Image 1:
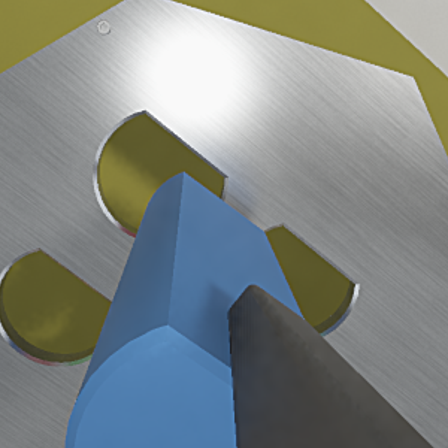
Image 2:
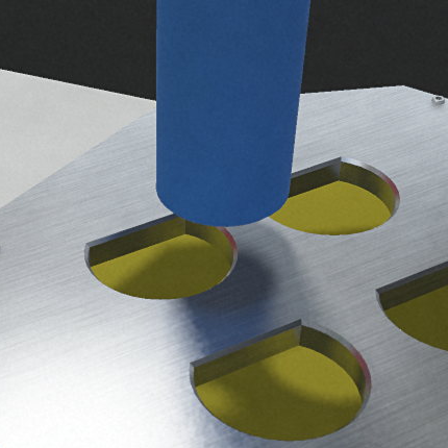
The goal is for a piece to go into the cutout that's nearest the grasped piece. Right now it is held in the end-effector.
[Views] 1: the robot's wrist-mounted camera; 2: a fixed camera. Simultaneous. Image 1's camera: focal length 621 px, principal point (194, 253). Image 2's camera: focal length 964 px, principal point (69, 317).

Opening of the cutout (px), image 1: (160, 177)
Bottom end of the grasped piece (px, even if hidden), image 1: (203, 228)
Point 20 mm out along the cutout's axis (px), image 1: (156, 189)
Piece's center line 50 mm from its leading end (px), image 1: (206, 285)
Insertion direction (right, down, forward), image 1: [0.00, -0.27, 0.96]
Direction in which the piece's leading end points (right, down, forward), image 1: [0.00, -0.27, 0.96]
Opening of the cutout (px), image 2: (160, 250)
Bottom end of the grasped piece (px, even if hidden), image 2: (221, 191)
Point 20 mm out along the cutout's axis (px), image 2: (160, 186)
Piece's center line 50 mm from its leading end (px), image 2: (232, 5)
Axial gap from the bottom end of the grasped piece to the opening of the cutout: 13.7 mm
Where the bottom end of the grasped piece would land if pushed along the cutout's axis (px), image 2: (219, 233)
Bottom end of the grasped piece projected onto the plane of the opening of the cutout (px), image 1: (202, 217)
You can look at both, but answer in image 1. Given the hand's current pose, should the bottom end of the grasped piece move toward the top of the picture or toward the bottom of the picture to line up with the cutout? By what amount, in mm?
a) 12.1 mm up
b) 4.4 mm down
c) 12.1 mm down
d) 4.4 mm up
a
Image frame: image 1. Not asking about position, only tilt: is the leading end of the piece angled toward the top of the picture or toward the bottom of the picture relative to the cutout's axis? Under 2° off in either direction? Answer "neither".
neither
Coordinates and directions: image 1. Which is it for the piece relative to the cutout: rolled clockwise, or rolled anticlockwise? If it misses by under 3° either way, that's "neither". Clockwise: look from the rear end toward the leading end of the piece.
neither
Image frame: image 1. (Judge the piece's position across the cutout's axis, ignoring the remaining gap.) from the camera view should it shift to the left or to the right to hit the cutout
to the left
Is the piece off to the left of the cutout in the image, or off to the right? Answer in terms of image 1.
It's off to the right.
